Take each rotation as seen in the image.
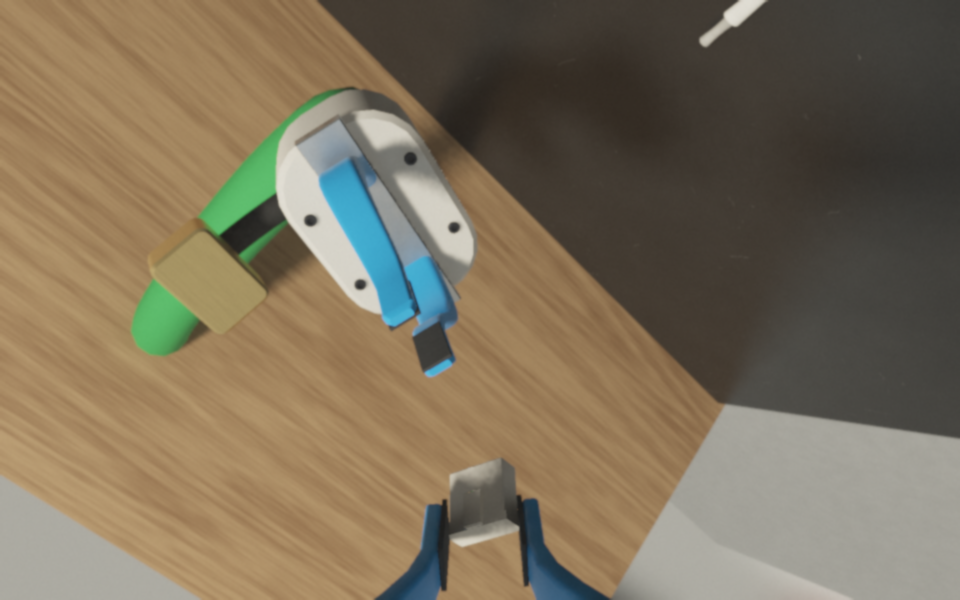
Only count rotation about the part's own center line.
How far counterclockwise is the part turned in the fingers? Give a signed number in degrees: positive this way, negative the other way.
30.4
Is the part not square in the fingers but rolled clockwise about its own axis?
No
